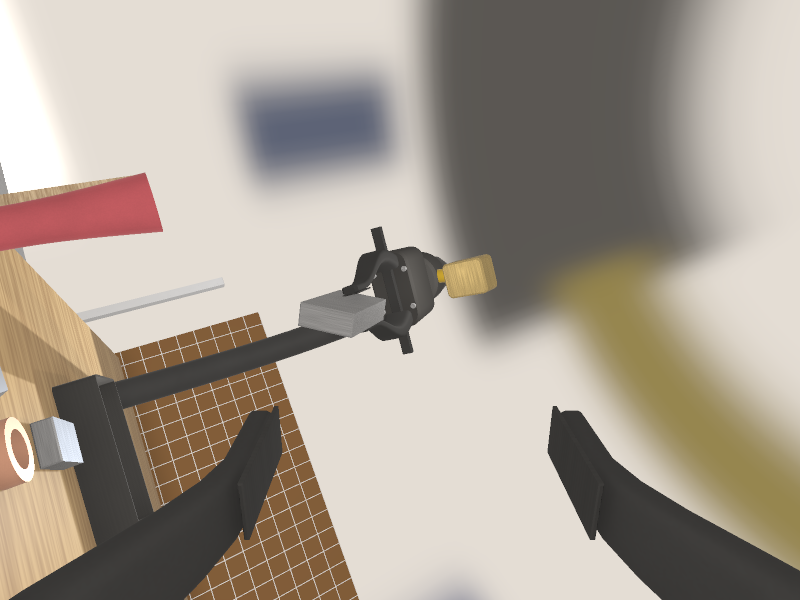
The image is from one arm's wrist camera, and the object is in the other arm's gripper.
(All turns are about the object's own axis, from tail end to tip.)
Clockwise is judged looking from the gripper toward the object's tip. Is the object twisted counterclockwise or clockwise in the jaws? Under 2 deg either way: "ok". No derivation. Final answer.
counterclockwise
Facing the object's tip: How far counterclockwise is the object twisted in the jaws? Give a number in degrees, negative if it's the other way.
-23
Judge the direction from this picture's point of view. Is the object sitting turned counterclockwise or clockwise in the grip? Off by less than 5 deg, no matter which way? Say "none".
clockwise
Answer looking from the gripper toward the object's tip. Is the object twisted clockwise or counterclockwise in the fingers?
counterclockwise
